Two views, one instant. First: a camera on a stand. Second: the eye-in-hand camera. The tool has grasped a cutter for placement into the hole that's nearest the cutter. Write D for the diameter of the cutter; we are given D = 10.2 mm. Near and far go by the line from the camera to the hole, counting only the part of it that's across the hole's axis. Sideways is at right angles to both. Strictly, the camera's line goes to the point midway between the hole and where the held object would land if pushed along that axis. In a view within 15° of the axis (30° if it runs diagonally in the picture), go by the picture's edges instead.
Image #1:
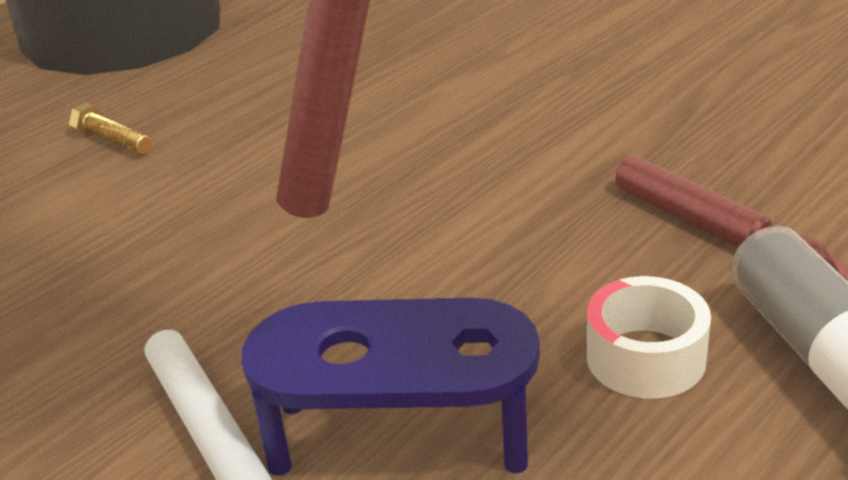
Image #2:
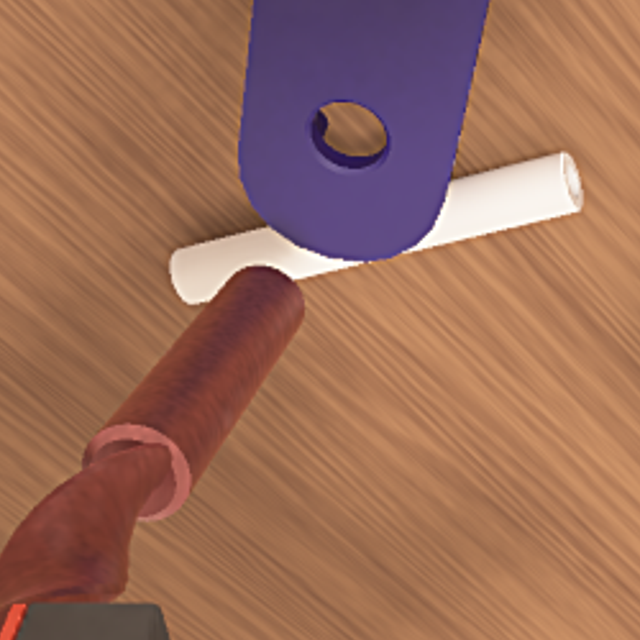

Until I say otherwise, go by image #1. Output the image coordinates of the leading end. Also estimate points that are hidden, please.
(301, 206)
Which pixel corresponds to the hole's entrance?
(343, 344)
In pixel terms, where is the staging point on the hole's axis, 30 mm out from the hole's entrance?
(325, 223)
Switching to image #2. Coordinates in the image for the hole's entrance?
(347, 138)
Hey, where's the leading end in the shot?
(265, 301)
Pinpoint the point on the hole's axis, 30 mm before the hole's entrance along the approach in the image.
(293, 266)
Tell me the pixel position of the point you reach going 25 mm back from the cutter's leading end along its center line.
(203, 384)
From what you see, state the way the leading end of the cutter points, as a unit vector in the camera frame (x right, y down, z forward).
[0.05, -0.39, 0.92]
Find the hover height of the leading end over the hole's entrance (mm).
33 mm
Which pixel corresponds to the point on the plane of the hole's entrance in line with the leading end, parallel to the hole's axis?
(326, 160)
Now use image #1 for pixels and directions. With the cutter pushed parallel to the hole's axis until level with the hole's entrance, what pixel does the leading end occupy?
(323, 337)
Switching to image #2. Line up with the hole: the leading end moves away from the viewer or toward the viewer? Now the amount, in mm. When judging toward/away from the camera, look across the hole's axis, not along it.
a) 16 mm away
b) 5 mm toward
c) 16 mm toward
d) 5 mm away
b
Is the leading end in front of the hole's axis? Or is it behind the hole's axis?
behind
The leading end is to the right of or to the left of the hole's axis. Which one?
left
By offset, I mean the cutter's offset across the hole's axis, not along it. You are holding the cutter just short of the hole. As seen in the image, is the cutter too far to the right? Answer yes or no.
No
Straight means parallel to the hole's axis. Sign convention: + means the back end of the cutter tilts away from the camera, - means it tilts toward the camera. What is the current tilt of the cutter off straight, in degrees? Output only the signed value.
-16
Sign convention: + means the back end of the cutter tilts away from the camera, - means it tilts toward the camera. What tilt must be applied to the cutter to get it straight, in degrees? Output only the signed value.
+16
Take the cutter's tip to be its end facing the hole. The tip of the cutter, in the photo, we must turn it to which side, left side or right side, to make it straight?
left
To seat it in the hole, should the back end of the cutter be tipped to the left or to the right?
right
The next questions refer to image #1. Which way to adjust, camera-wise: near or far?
Near.
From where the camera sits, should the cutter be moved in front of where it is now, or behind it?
in front
